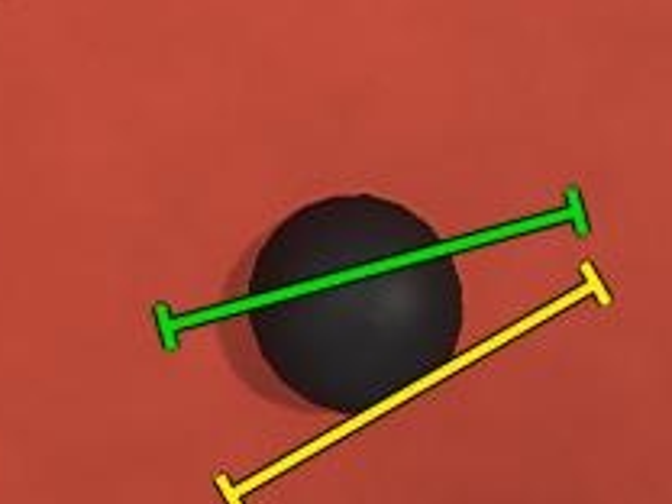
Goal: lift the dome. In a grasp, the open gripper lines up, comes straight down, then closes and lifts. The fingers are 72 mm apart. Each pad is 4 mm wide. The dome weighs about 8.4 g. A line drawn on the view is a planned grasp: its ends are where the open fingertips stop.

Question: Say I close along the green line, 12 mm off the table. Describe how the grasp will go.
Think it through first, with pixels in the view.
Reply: Open fingertips: [166, 326] and [577, 211]
Way in: clear.
The fingers overlap it by 6 mm from their tips.
They meet a corner or a slope.
That's too steep for friction to hold.
Answer: It slips out of the fingers as they lift.
